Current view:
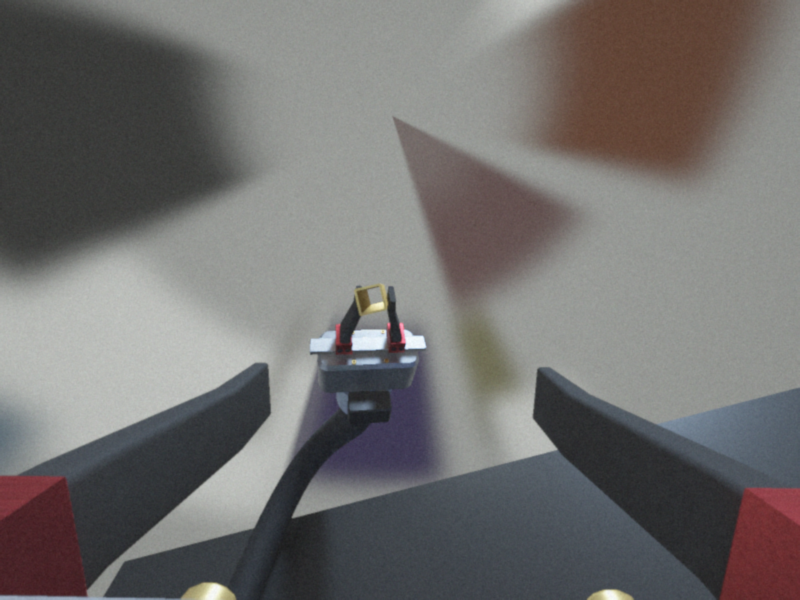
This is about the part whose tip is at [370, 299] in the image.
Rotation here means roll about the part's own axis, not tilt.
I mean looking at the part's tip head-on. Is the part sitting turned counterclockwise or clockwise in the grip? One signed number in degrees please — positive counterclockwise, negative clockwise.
14

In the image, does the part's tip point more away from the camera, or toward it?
toward

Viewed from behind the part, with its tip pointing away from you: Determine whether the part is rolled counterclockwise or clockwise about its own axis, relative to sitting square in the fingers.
clockwise

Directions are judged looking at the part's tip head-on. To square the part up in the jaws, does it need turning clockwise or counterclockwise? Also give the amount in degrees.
14° clockwise
